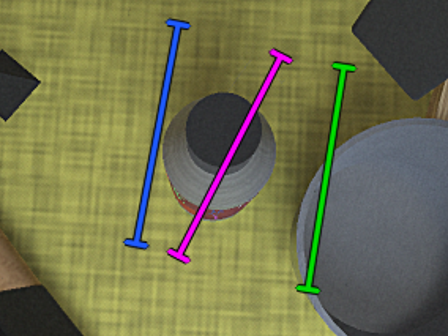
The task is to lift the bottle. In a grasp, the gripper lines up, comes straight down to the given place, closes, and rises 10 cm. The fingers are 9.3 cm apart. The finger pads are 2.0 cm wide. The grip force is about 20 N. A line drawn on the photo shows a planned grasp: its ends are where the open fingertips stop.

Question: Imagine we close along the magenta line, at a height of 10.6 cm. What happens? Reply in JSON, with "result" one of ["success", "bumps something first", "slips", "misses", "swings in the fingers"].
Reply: {"result": "success"}
